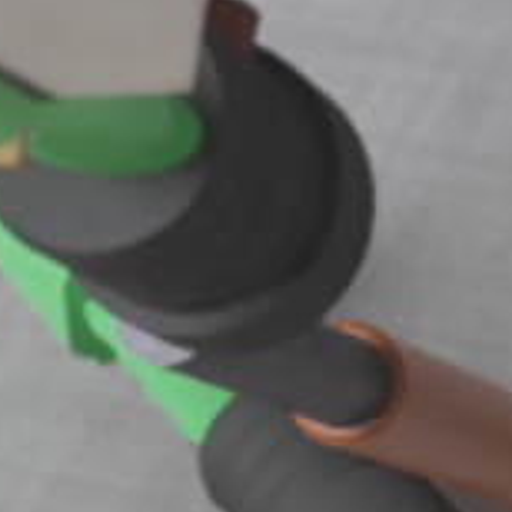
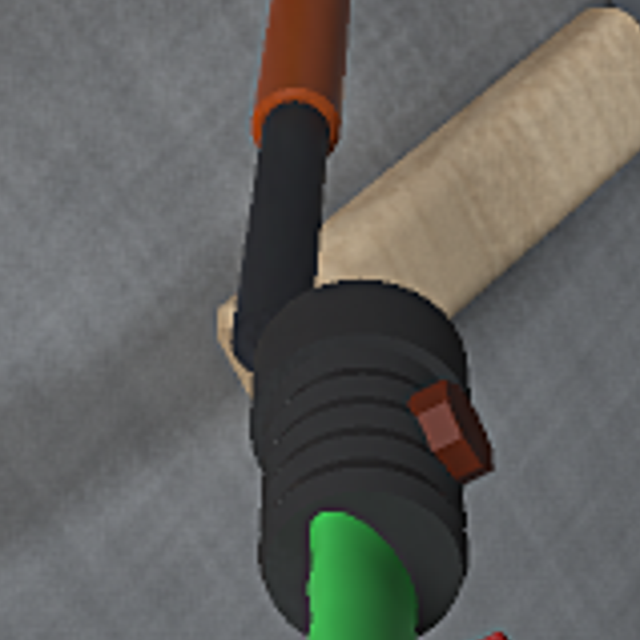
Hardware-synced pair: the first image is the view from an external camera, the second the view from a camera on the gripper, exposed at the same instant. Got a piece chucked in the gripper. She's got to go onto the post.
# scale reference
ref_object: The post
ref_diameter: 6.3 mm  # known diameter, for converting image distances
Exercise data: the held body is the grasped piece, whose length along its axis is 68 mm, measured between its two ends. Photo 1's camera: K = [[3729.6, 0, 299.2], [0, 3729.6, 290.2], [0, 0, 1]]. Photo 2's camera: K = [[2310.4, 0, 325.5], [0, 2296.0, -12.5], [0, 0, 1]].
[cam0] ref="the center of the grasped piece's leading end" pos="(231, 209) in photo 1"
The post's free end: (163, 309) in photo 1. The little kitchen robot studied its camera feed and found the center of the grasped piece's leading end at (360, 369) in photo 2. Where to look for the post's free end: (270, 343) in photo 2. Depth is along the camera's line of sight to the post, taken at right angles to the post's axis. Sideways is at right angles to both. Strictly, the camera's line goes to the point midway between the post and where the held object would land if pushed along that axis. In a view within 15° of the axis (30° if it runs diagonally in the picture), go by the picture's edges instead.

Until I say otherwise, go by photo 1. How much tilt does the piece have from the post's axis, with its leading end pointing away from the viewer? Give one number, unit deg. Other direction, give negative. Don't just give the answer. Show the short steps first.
Leading end at (231, 209)
20 mm back along its center line: (124, 139)
If it were straight, that would be at (113, 148)
The difference has a component of 5.9 px toward the viewer
At about 18.46 px/mm, that's 5.9 / 18.46 = 0.3 mm
Its tail end leans asin(0.3 / 20) = 1° that way, so its leading end points away from the viewer
=> 1
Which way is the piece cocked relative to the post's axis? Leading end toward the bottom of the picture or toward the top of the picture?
Down
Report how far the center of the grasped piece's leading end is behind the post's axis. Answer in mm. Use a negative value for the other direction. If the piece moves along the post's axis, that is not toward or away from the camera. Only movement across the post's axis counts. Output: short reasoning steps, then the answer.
Photo 1: leading end at (231, 209), post at (163, 309)
Photo 2: leading end at (360, 369), post at (270, 343)
Let g be the gap along the axis, d the offset away from photo 1's camera, and s the offset downward in photo 1
s ≈ -6.7 mm
In photo 1 it looks -1.5 mm out along the axis: 0.34 g + 0.94 d + 0.04 s = -1.5
In photo 2 it looks 1.2 mm out along the axis: 0.53 g - 0.78 d + 0.35 s = 1.2
Solving: g = 3.1 mm, d = -2.4 mm
=> -2.4
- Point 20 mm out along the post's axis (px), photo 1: (40, 260)
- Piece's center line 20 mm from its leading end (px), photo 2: (363, 526)
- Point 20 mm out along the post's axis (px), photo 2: (252, 492)
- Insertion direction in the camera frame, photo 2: [0.04, -0.39, 0.92]
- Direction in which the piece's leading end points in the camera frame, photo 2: [0.00, -0.39, 0.92]
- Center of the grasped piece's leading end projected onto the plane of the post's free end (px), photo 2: (361, 347)
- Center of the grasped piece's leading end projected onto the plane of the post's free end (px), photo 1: (249, 217)
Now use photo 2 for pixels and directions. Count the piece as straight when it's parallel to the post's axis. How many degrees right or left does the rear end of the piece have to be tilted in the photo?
2° left.
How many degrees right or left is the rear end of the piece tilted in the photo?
2° right.
